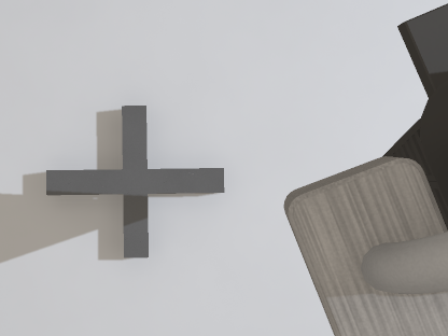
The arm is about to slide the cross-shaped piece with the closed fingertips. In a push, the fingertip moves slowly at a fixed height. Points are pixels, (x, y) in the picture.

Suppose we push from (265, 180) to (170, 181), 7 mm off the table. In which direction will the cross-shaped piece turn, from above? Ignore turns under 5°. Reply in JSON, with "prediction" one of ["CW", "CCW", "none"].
{"prediction": "none"}
